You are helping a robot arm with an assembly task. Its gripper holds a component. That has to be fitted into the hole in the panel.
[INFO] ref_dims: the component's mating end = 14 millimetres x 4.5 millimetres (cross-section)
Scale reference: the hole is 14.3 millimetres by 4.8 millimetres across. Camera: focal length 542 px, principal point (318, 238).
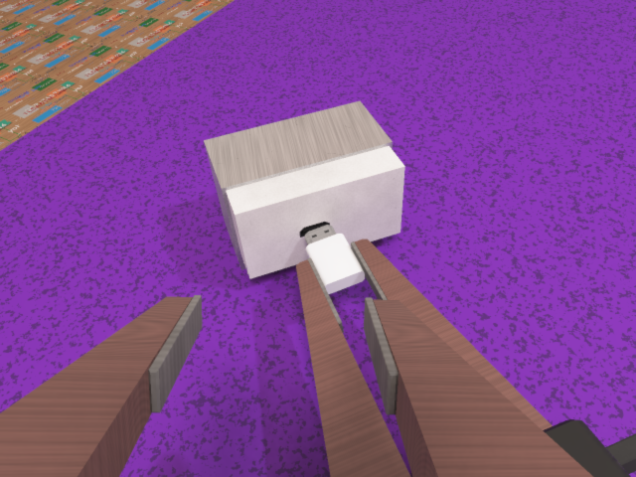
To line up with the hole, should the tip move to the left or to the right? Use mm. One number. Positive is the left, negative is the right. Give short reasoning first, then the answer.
Tip at (318, 231), hole at (314, 228)
Gap along the axis ≈ 2.2 mm
Pushed straight in, it lands at (316, 228)
Its miss has a component of 1.9 px to the right
Scale that way ≈ 2.11 px/mm
Offset = 1.9 / 2.11 = 0.9 mm
Answer: 0.9

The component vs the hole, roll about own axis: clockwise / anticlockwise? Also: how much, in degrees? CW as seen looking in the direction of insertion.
Anticlockwise, 5°

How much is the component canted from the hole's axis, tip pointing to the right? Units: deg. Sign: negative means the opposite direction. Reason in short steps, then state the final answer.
Tip at (318, 231)
30 mm back along its center line: (341, 276)
If it were straight, that would be at (341, 276)
The difference has a component of 0.0 px to the left
At about 2.3 px/mm, that's 0.0 / 2.3 = 0.0 mm
Its tail end leans asin(0.0 / 30) = 0° that way
Answer: 0
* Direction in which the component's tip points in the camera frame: [-0.34, -0.66, 0.67]
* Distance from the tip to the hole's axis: 0.9 mm
